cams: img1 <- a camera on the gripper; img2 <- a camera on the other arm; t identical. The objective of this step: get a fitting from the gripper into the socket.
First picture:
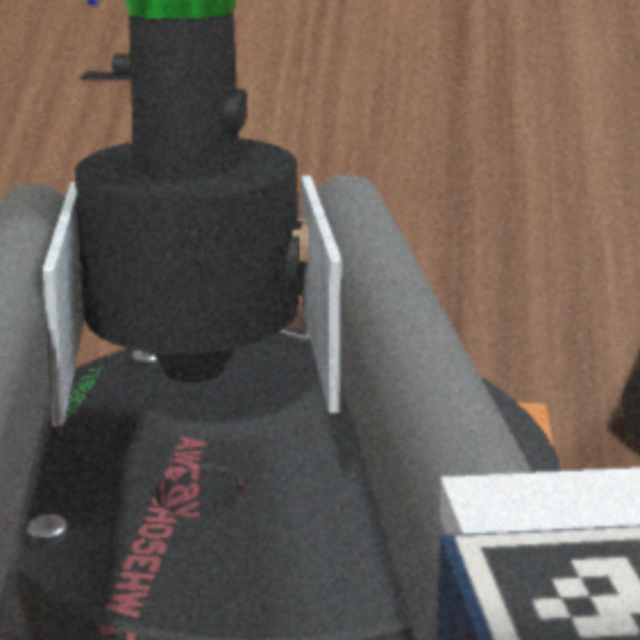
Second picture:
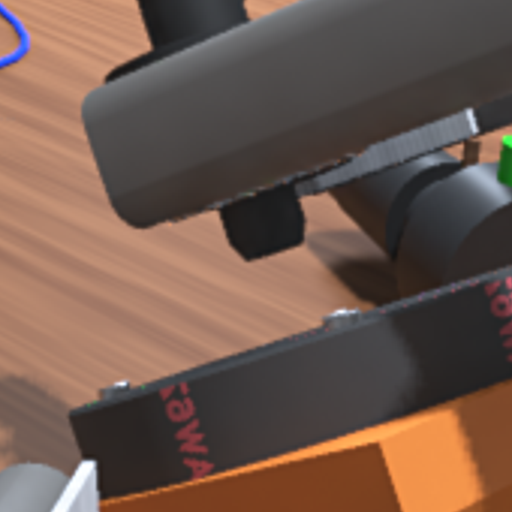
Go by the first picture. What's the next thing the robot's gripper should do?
Move the fitting 1.2 cm closer to the camera. Then guide it straight in.
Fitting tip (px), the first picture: [194, 368]
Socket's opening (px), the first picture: [200, 489]
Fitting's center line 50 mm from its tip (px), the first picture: [182, 56]
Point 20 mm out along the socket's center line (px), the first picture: [197, 367]
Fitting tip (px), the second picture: [274, 253]
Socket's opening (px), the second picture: [365, 316]
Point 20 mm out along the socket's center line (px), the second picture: [325, 194]
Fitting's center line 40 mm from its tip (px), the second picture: [193, 11]
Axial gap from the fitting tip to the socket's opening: 1.4 cm
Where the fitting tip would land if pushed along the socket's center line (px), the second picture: [302, 335]
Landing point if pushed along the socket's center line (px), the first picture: [196, 448]
